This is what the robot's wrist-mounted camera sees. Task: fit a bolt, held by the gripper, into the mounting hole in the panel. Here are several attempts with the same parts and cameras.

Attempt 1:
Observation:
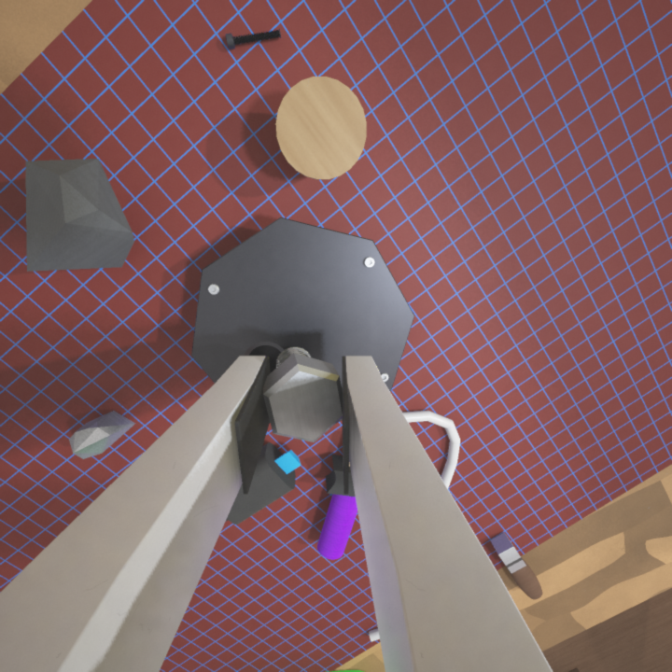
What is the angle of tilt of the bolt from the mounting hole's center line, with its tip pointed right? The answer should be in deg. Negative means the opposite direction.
-6.3
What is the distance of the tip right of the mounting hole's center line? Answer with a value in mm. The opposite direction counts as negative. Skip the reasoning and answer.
+12

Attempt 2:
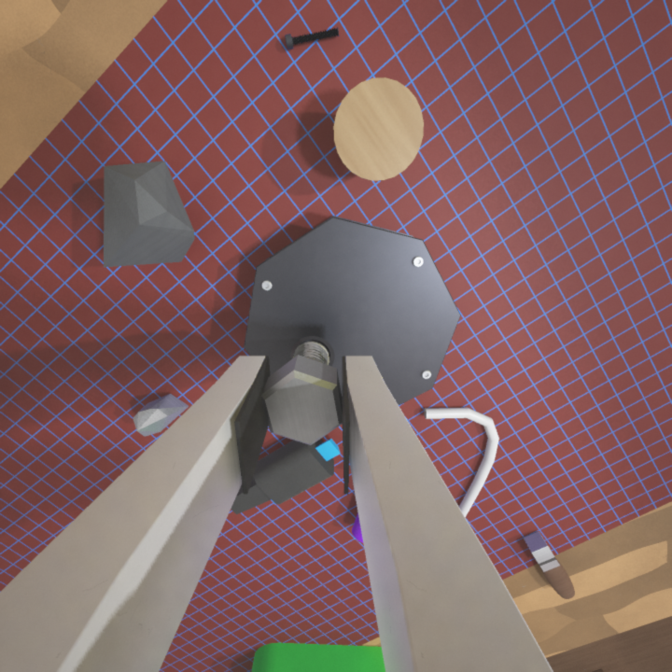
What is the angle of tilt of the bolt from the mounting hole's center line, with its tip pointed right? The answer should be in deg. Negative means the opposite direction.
0.0
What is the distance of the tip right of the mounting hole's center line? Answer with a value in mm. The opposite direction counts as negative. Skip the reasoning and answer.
-1

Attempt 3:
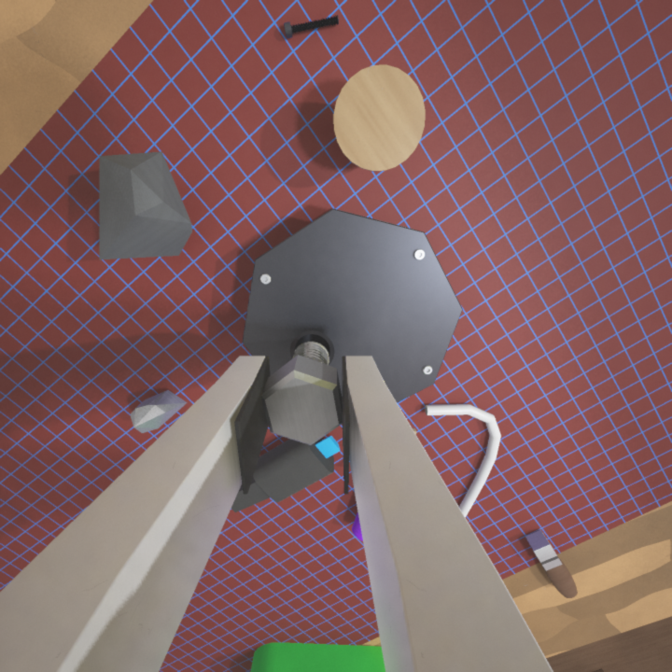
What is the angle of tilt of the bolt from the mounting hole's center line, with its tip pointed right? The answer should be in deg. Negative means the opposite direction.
0.0
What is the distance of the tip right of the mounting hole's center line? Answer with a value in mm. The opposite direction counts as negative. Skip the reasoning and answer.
0

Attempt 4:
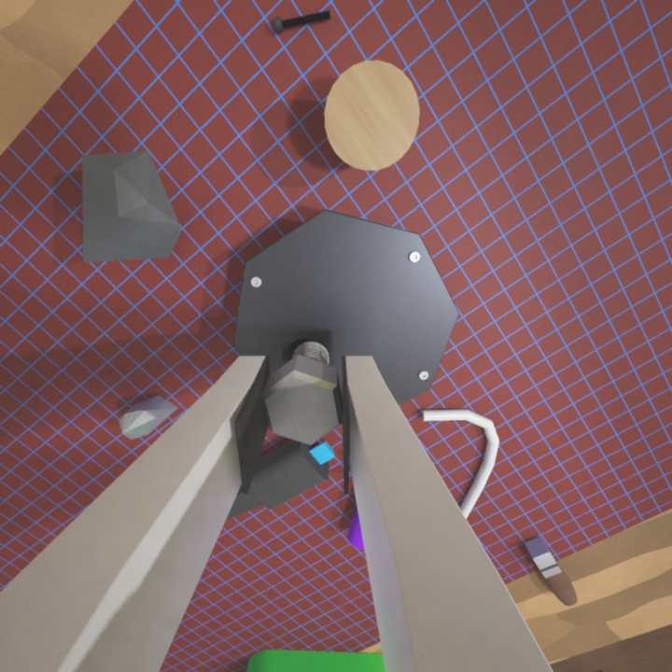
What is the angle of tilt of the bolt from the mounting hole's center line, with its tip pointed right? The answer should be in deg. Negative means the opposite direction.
0.0
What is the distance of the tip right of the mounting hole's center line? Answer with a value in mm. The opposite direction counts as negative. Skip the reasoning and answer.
+3

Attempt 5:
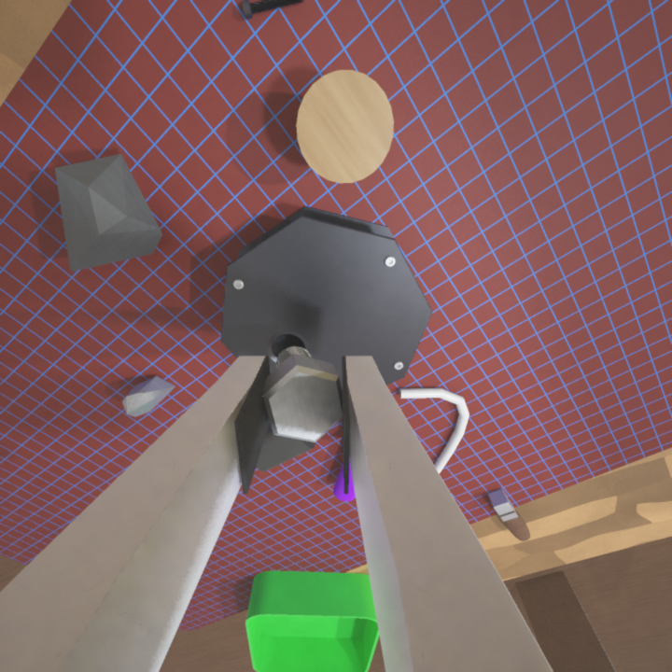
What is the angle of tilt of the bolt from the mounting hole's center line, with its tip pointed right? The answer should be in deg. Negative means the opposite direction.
-8.6
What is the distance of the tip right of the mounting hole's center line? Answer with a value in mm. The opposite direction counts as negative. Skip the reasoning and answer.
+4

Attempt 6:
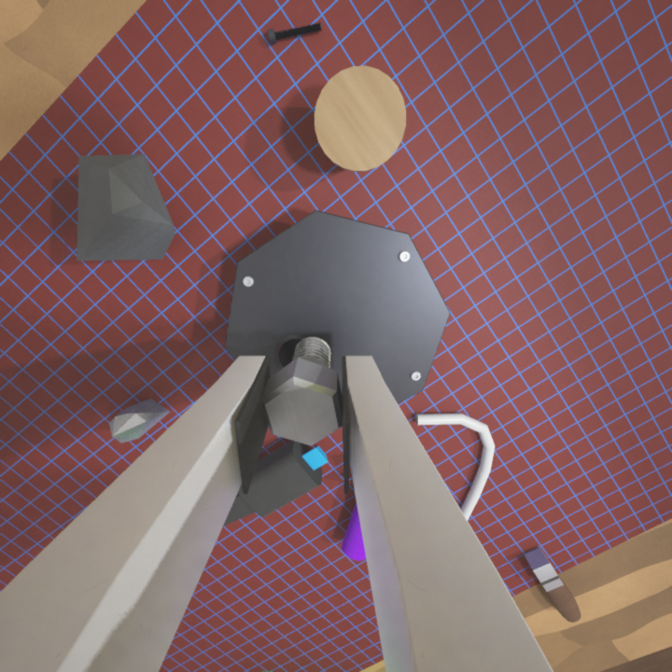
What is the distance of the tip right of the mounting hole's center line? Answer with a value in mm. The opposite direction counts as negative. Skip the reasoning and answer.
+6
